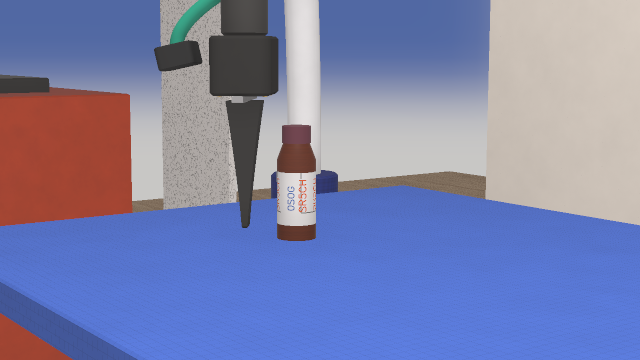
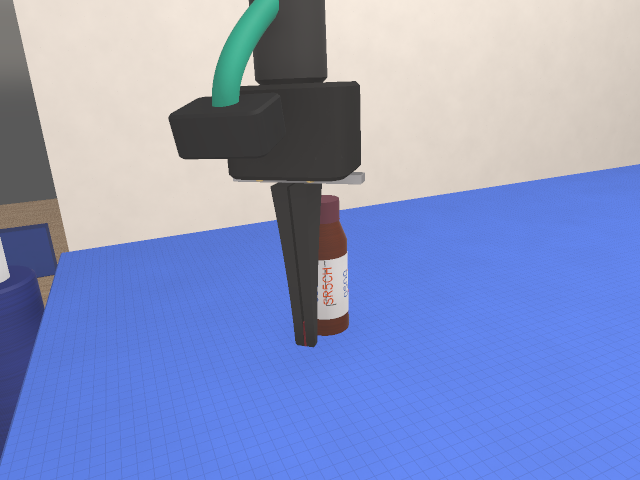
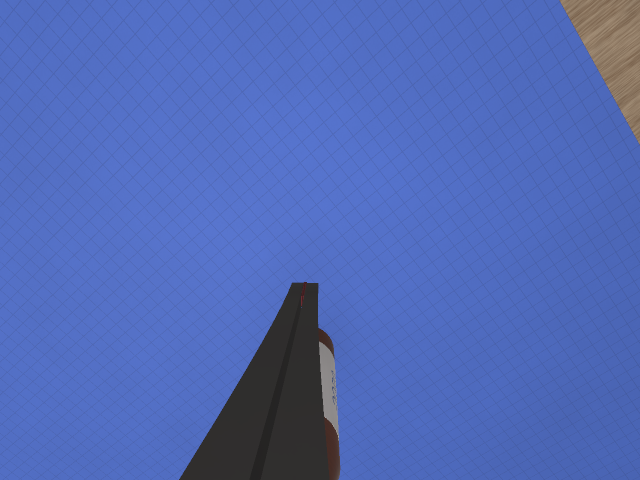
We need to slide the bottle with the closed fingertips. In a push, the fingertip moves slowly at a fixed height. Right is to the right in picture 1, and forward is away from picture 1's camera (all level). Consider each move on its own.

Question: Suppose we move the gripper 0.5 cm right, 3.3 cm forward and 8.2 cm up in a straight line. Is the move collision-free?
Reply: Yes

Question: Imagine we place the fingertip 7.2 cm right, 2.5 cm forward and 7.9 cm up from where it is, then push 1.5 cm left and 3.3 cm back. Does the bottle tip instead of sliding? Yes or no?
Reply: Yes

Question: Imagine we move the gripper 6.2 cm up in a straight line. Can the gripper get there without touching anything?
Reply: Yes

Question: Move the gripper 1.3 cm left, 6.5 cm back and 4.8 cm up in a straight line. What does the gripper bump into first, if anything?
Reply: Nothing
